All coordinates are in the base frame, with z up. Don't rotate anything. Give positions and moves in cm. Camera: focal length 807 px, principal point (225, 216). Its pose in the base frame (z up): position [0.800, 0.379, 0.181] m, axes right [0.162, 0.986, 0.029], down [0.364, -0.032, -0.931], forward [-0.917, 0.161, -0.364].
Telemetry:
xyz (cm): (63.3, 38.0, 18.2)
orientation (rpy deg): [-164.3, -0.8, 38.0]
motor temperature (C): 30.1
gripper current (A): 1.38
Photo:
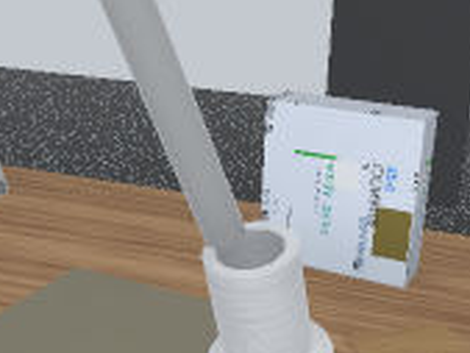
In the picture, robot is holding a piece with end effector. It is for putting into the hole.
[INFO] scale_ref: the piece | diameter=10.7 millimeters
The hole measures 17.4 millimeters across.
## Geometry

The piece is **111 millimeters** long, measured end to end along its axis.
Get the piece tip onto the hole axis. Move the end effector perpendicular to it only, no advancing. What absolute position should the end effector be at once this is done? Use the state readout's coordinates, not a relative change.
(63.8, 38.5, 18.2)
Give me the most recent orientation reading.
[-164.3, -0.8, 38.0]
